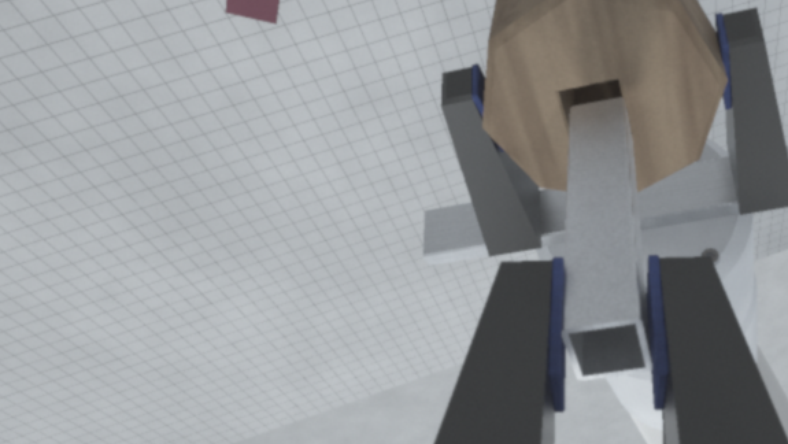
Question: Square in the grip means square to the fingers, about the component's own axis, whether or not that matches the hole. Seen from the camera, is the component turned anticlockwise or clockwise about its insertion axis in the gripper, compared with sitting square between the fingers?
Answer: Anticlockwise
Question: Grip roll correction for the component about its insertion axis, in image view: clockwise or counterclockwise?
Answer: clockwise
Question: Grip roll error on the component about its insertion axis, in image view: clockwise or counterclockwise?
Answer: counterclockwise
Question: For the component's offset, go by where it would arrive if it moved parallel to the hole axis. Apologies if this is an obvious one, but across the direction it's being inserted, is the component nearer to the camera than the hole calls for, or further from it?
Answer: nearer
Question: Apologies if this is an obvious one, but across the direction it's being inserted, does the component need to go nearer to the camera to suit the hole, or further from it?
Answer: further
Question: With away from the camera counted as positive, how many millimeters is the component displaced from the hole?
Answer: -3.9 mm
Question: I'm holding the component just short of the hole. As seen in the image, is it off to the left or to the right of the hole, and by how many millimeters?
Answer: To the right, 1.3 mm
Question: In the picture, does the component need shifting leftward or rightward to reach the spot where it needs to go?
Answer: It needs shifting leftward.
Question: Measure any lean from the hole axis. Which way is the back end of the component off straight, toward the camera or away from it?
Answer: Toward the camera, by 4°.
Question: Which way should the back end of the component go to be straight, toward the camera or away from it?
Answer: Away from the camera, by 4°.
